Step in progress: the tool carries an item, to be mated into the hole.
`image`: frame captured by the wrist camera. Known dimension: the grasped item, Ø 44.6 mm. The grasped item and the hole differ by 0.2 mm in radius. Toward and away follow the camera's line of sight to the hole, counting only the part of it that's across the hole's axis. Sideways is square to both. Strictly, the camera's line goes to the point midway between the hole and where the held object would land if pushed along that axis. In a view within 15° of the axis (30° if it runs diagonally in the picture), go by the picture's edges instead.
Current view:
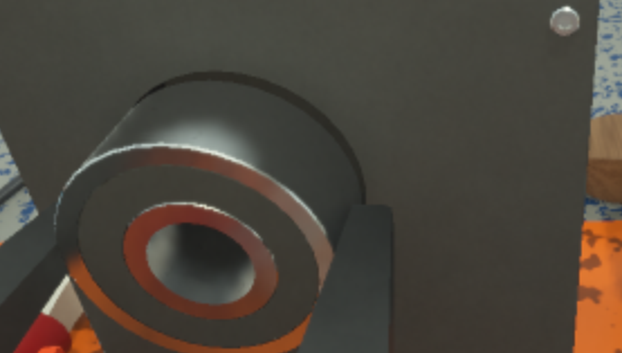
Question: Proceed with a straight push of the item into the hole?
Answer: Yes. It's lined up and straight, so guide it straight in.
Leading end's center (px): (239, 193)
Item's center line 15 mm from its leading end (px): (213, 243)
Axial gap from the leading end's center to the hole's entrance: 3.2 mm
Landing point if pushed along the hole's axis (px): (245, 184)
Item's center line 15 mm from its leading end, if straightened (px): (212, 242)
